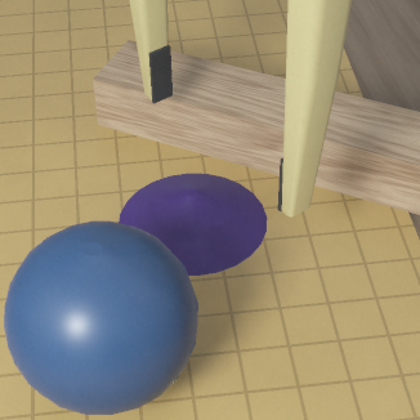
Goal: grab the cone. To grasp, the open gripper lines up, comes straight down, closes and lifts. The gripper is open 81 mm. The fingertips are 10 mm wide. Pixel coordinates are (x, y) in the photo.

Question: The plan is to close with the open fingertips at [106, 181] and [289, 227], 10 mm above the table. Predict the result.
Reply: It slips out of the fingers as they lift.
